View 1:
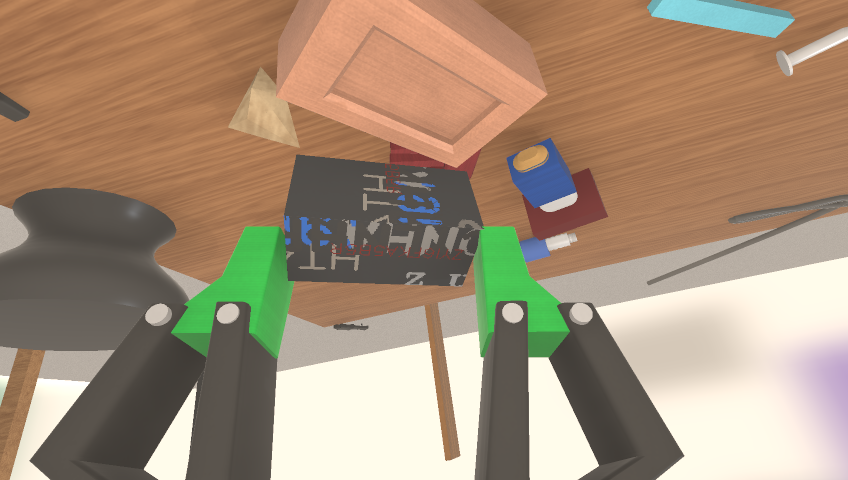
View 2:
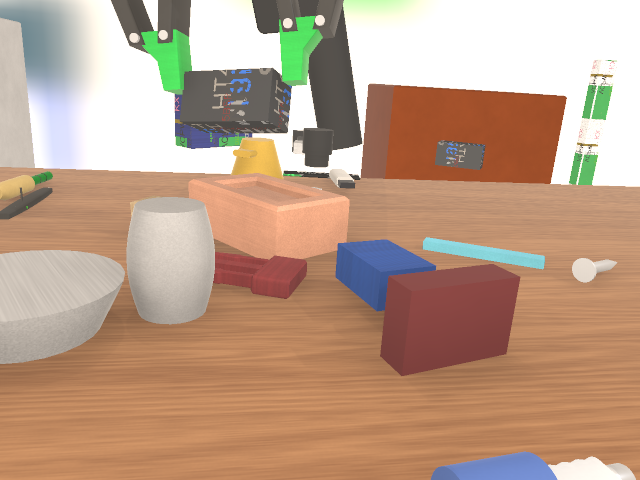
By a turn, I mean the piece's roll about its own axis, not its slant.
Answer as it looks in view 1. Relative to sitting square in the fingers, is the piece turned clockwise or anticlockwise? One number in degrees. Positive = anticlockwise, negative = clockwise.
-11
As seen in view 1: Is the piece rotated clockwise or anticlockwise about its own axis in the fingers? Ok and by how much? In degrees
Clockwise, 11°
